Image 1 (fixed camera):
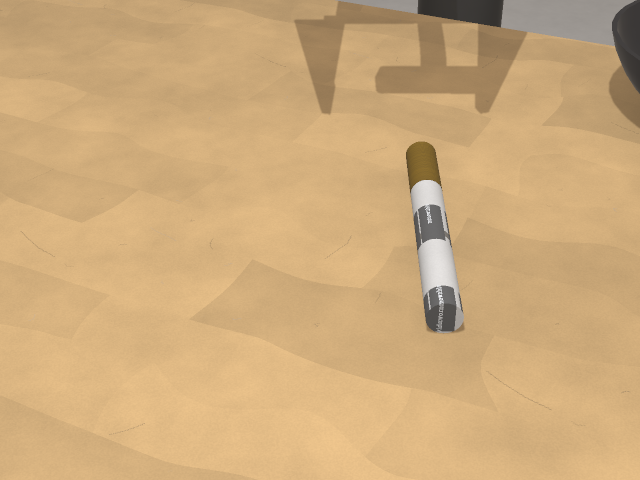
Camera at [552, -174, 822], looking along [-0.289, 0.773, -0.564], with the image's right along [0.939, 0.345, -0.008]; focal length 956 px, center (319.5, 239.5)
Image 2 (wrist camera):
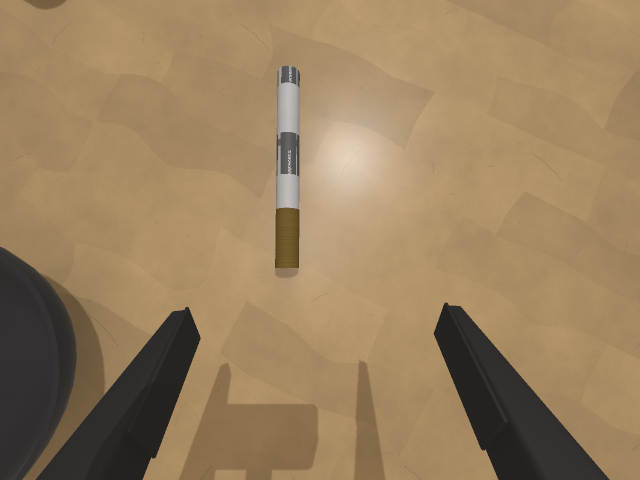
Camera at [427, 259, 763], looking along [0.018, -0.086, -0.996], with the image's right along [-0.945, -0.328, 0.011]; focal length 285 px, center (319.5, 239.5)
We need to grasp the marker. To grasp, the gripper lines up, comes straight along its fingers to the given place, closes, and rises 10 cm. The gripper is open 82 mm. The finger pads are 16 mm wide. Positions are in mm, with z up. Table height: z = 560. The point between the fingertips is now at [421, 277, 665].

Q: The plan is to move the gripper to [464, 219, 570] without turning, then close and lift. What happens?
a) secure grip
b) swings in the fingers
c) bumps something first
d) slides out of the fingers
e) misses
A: a
